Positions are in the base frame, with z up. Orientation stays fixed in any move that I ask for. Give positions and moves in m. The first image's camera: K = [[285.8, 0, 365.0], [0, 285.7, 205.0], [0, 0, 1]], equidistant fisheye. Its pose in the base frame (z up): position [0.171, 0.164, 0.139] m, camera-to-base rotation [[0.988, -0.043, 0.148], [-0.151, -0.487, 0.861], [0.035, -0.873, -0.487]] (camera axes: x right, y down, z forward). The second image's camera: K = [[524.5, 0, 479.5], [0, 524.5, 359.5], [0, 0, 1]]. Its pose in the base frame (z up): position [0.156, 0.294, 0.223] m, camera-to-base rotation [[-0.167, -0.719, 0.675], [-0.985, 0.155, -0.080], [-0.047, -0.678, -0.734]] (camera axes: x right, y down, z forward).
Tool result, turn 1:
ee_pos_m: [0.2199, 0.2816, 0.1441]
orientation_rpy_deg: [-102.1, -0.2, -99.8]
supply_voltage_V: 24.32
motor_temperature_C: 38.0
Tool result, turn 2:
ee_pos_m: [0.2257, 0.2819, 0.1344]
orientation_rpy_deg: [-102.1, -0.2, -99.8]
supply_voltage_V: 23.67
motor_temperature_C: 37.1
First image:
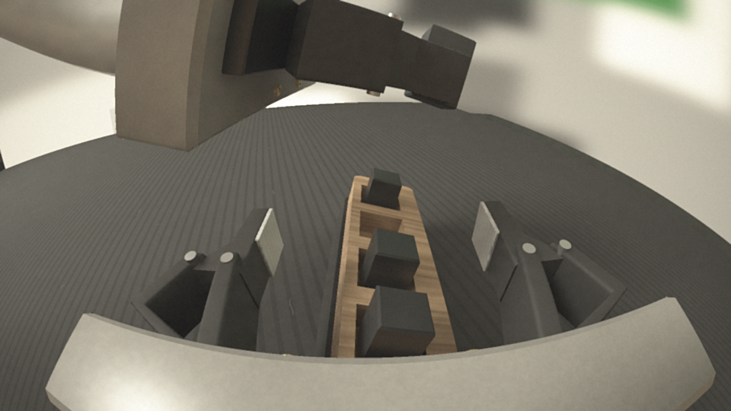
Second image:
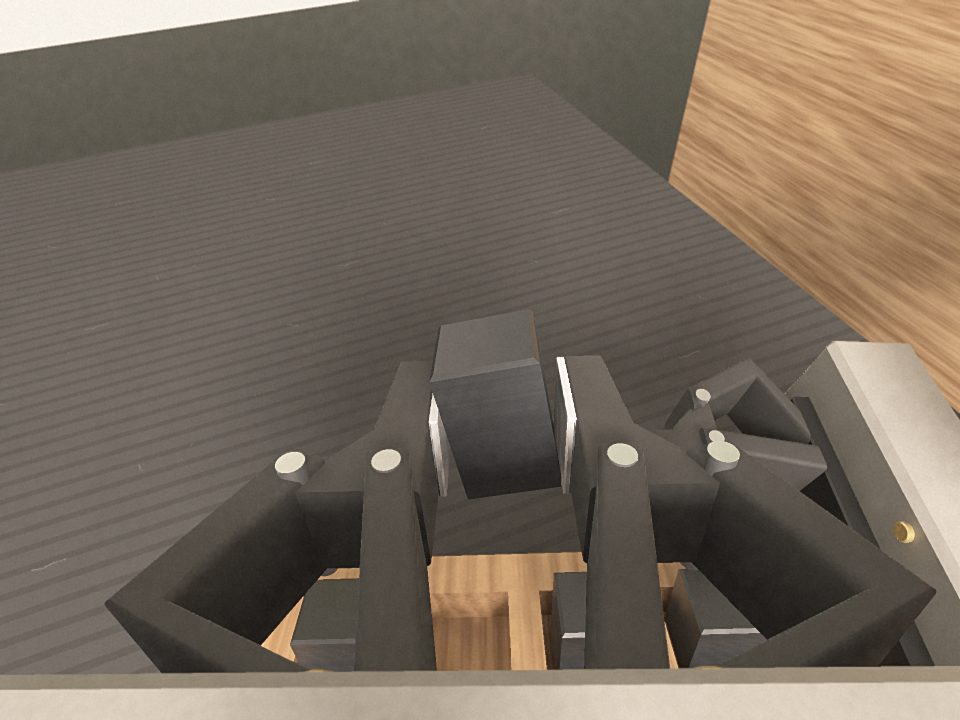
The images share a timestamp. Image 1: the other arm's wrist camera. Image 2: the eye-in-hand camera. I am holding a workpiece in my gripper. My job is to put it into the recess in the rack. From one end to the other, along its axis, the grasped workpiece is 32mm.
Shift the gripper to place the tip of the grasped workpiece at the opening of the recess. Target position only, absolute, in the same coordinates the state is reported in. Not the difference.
[0.2139, 0.2997, 0.0597]

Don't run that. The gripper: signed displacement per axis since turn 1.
[0.0058, 0.0003, -0.0097]

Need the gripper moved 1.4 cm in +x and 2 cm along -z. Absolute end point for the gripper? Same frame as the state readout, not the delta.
[0.2397, 0.2819, 0.1144]
